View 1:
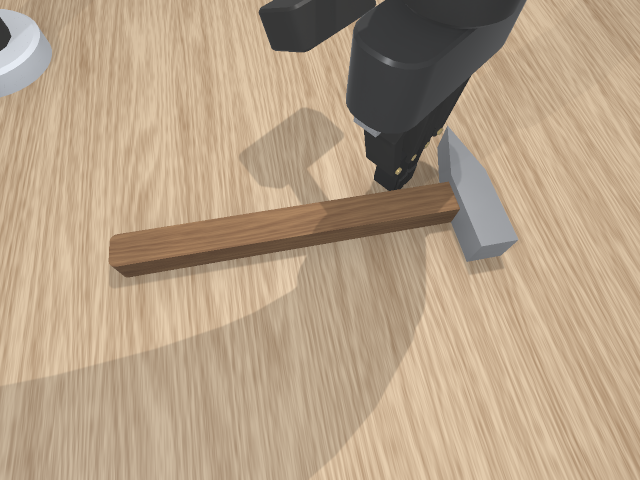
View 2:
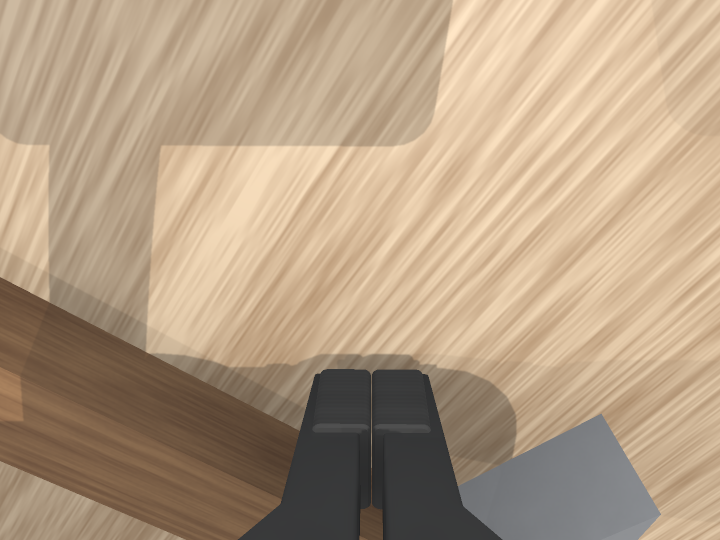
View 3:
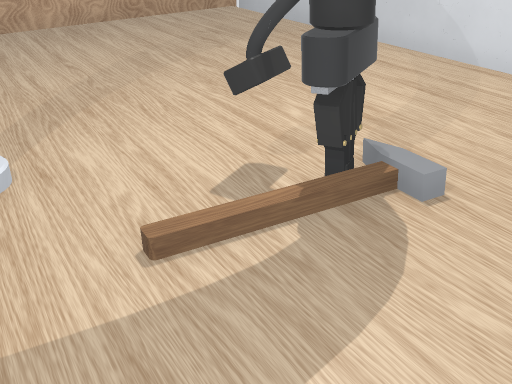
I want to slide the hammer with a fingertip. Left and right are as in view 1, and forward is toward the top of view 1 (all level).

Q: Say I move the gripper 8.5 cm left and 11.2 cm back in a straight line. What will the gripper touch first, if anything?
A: The hammer
